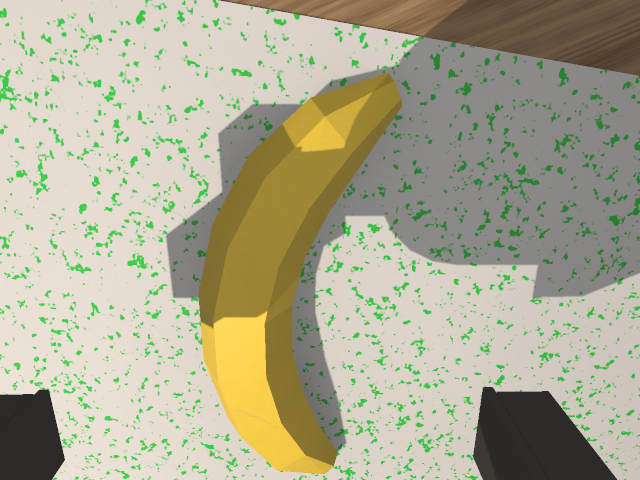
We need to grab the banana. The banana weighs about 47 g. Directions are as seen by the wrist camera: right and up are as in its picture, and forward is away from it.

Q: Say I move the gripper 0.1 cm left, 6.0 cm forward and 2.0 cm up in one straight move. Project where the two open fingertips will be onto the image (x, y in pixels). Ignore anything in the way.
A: (156, 296) and (415, 295)

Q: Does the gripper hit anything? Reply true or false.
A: true

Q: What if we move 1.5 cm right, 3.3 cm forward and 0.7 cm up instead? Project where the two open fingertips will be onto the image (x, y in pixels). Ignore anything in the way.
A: (177, 353) and (488, 352)

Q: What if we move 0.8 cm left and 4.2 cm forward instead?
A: (110, 369) and (403, 367)

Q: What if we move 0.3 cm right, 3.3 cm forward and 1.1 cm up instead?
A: (133, 341) and (447, 339)
